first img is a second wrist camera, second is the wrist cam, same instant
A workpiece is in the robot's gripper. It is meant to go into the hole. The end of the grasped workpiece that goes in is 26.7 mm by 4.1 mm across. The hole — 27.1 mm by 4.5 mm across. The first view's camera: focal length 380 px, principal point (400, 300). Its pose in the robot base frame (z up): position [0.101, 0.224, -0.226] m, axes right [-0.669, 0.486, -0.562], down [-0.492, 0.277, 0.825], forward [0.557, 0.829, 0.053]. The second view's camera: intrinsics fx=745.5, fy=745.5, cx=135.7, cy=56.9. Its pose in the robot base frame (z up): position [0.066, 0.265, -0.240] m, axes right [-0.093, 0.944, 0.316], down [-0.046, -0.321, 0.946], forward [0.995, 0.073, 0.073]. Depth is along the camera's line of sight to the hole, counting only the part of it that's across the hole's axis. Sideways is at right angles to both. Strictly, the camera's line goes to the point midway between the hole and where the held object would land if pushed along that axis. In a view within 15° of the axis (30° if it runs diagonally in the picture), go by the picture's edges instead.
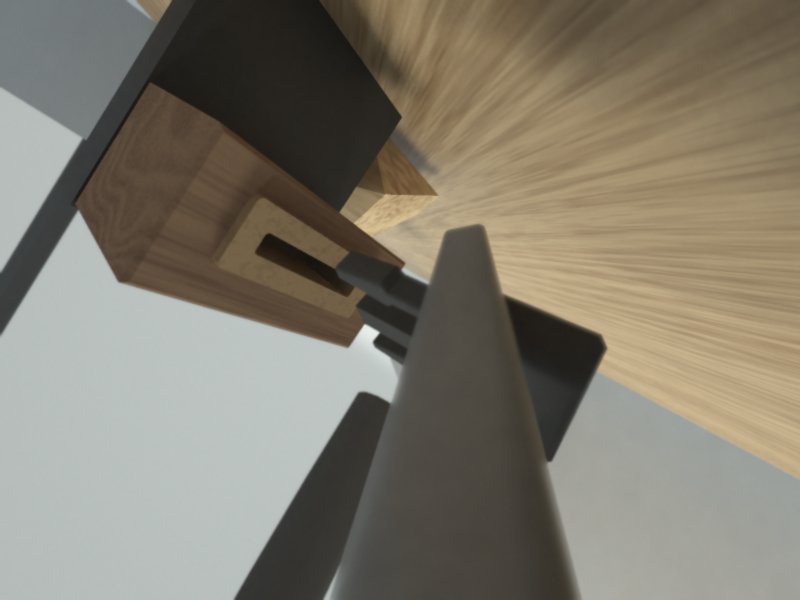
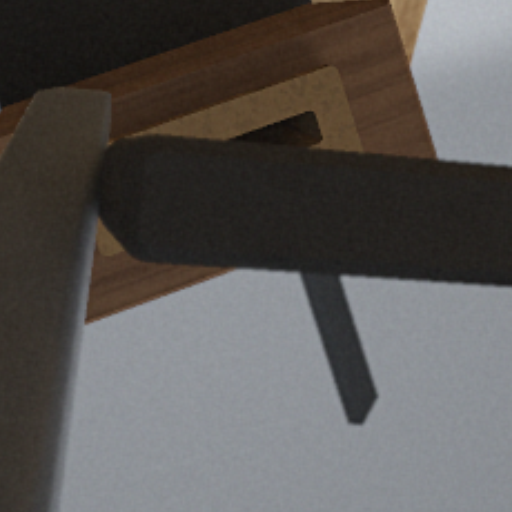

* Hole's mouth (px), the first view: (313, 269)
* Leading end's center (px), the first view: (365, 305)
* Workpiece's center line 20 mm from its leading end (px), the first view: (467, 360)
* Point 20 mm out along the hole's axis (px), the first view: (376, 321)
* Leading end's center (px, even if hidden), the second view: (231, 187)
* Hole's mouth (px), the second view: (220, 160)
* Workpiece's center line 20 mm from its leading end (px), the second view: (298, 199)
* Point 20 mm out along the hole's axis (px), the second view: (260, 196)
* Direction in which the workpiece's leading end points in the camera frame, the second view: [-0.13, 0.12, 0.98]
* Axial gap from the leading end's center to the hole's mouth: 17.7 mm
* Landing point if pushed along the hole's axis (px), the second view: (201, 156)
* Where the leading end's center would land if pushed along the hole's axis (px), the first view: (309, 260)

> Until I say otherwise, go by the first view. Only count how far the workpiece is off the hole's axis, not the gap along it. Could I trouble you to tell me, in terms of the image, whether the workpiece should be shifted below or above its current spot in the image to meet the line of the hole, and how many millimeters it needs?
Below, 0.9 mm

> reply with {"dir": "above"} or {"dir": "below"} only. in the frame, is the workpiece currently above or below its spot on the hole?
{"dir": "above"}

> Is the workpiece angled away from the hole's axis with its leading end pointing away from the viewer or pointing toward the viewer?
Toward

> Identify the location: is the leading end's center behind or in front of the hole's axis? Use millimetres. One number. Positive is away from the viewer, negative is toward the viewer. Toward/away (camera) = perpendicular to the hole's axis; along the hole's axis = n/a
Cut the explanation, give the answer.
-2.3

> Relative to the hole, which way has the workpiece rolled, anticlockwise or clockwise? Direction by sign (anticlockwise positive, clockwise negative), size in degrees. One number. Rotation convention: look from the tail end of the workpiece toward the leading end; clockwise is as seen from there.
-24

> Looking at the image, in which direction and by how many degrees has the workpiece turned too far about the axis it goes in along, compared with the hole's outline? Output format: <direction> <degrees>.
clockwise 24

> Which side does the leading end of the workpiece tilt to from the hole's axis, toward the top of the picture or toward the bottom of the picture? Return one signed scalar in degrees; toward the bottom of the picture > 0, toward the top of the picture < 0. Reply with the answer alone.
9

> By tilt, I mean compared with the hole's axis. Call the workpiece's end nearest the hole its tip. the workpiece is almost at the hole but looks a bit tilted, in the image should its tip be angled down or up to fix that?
its tip should be angled up.

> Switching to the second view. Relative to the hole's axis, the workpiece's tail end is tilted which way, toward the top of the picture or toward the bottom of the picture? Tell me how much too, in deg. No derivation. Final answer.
10° up

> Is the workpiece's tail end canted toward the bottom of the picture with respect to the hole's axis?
No
